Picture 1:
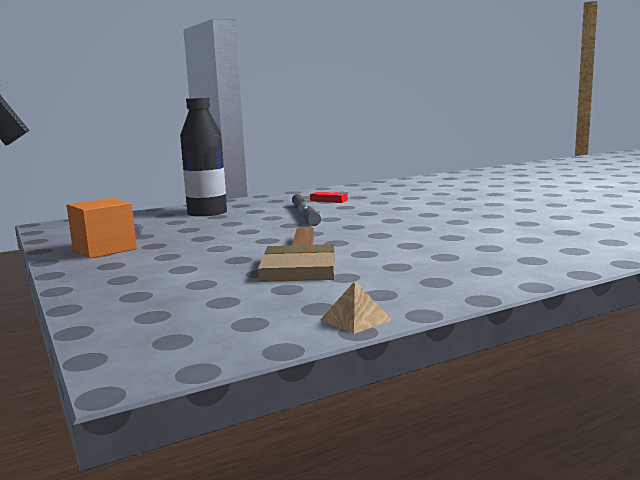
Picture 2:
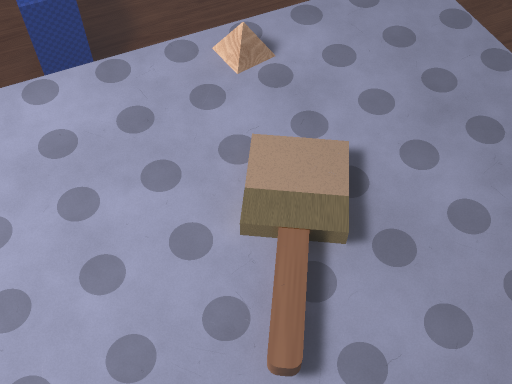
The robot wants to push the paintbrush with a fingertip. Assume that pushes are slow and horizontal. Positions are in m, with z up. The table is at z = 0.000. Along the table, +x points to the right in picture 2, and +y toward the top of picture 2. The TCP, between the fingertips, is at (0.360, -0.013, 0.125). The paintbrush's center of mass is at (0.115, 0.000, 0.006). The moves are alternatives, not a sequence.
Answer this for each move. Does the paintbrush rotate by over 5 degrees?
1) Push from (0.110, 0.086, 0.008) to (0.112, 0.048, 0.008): No
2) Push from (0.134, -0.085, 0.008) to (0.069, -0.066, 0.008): Yes
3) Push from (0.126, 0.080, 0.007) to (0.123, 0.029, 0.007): No
